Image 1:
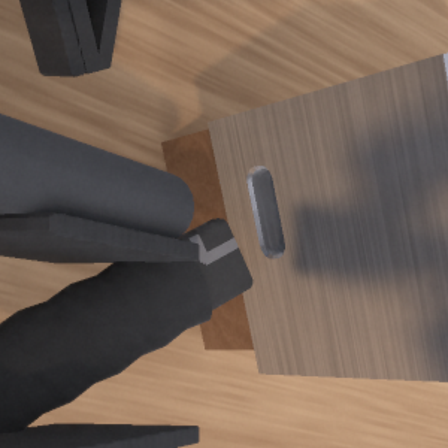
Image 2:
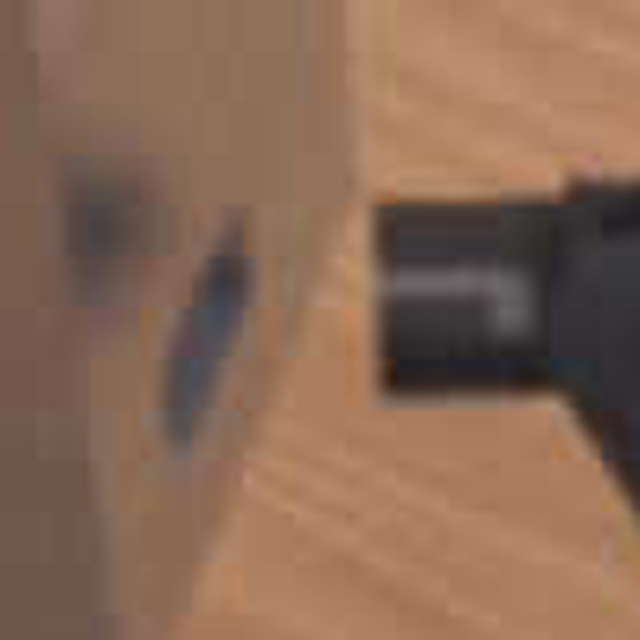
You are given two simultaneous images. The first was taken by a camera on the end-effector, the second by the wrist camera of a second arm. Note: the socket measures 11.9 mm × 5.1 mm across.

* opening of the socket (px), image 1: (265, 212)
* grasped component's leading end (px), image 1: (233, 252)
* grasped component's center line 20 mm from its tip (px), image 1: (110, 320)
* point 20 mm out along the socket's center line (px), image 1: (136, 237)
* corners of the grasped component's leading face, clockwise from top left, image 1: (212, 219), (225, 217), (255, 285), (241, 285)
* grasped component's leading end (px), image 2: (374, 299)
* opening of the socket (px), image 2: (208, 330)
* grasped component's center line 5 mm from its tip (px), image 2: (495, 296)
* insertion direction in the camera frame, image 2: [-0.99, -0.12, 0.11]
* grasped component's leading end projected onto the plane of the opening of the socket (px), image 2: (239, 284)
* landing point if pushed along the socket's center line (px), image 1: (267, 245)

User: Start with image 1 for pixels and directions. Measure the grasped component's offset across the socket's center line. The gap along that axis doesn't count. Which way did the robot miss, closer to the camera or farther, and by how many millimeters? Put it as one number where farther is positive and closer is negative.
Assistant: +1 mm

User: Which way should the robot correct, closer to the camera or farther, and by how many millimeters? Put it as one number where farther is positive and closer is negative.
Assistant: -1 mm

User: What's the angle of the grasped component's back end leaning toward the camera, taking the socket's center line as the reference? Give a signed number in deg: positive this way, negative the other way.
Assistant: -2

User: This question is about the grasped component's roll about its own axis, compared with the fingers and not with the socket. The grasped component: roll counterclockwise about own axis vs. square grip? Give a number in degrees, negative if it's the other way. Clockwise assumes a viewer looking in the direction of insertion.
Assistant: -1

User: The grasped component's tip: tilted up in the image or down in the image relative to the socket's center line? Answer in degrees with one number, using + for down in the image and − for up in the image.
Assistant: -15

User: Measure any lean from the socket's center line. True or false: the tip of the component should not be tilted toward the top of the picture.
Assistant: True

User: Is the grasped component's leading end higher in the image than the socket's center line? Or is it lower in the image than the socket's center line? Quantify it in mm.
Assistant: 4 mm lower

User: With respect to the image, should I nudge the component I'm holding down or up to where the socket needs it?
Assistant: up
